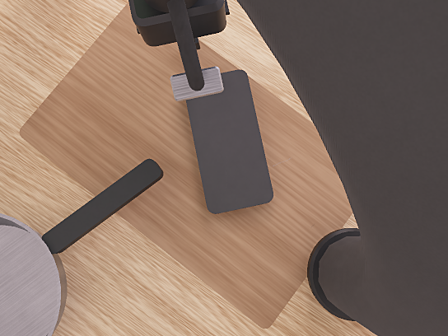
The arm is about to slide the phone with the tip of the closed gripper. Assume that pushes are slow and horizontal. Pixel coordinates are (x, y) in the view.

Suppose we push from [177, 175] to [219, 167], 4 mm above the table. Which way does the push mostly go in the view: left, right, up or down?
right

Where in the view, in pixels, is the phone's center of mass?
[227, 140]

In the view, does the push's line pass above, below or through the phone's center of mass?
Below it

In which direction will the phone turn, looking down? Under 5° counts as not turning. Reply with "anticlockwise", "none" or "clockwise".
anticlockwise
